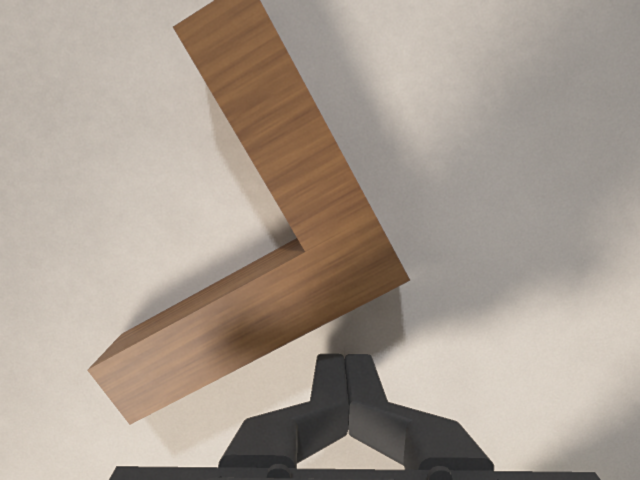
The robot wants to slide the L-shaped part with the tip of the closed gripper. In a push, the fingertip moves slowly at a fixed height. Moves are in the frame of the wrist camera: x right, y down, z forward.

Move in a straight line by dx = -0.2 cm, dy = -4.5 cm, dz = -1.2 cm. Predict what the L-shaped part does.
It slides, and turns counterclockwise by about 15° (seen from above).

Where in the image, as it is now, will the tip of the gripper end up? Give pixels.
[338, 234]

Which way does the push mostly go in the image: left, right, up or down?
up

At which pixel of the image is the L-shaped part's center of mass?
[262, 240]

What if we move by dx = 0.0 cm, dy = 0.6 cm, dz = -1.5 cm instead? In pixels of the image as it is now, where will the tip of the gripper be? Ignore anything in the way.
[346, 405]

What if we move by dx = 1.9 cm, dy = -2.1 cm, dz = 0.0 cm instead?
[400, 308]
